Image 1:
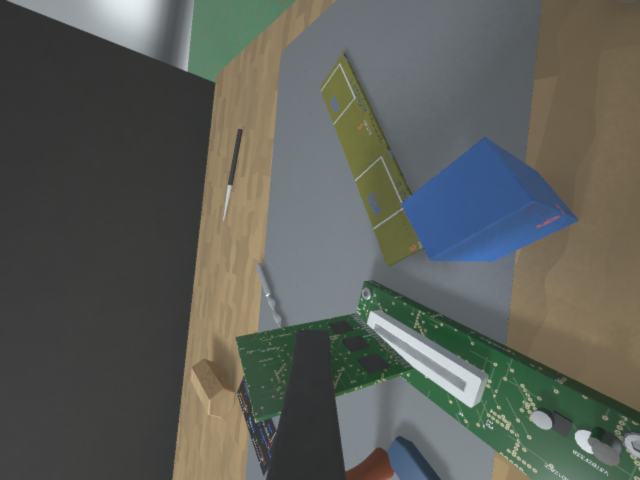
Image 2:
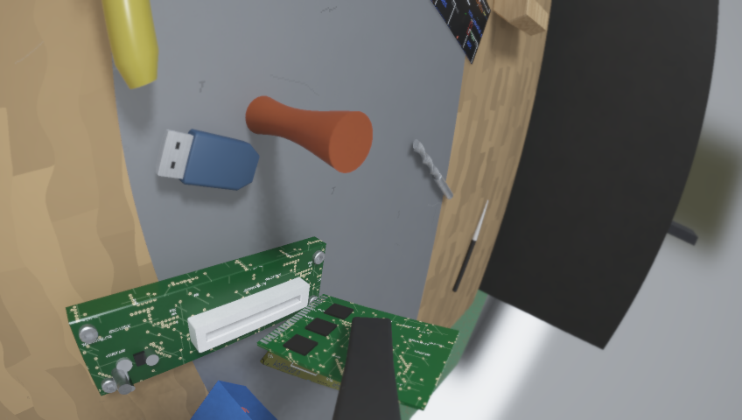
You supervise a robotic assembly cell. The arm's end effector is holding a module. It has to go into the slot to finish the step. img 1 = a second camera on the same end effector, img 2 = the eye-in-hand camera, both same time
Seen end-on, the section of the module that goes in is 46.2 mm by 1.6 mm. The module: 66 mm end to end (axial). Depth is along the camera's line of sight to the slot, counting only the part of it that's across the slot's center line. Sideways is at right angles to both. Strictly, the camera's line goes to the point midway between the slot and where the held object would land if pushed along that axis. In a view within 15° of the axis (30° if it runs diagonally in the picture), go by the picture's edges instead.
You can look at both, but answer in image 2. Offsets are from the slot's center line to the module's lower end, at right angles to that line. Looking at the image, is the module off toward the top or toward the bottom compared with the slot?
It's off toward the top of the image.

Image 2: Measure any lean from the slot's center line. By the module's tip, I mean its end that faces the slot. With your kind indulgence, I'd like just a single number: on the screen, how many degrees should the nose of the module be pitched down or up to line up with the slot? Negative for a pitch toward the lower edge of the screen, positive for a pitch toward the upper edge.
+16°

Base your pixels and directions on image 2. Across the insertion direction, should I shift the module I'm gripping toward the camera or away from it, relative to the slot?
I should shift it toward the camera.

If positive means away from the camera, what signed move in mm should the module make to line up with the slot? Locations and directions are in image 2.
-8.4 mm

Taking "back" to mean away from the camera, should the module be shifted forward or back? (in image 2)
forward
